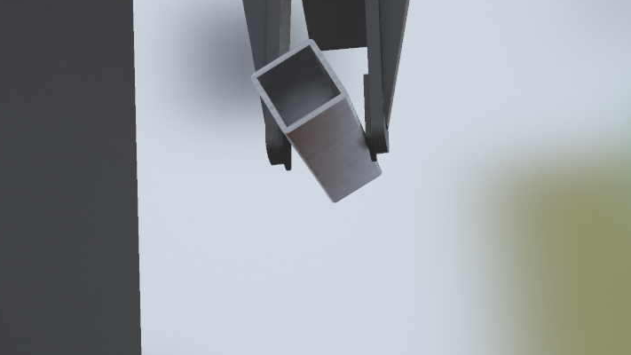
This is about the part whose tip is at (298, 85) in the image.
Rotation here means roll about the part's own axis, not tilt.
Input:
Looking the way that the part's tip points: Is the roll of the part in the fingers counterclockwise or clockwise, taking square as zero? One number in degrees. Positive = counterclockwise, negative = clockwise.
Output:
-27
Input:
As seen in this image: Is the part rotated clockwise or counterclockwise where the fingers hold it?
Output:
counterclockwise
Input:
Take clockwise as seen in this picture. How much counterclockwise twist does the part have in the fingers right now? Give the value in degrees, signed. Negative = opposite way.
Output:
27
